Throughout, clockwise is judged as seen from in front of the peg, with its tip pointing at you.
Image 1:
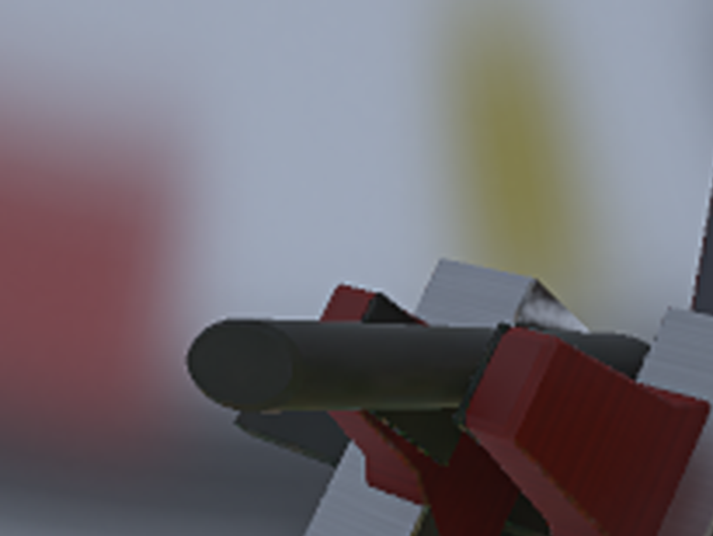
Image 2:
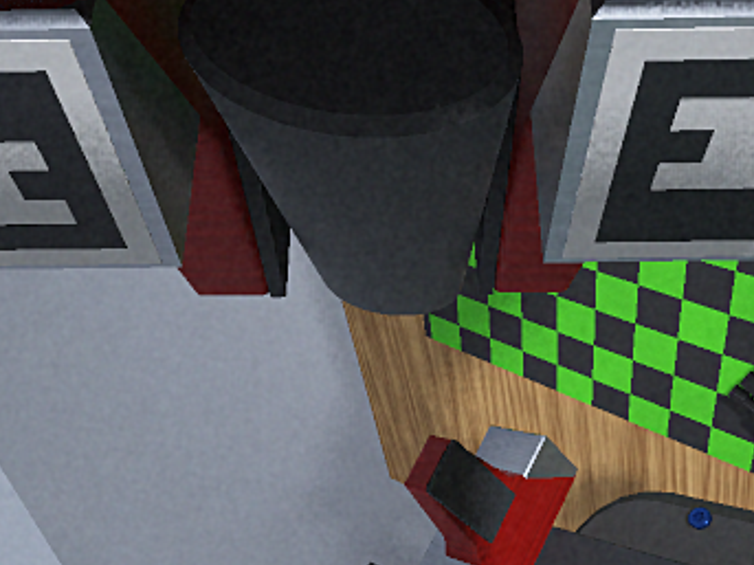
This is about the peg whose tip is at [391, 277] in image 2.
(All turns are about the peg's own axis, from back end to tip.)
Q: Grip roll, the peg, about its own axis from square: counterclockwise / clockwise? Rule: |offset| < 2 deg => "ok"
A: counterclockwise

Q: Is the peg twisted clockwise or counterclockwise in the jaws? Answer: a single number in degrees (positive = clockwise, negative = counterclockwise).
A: -8
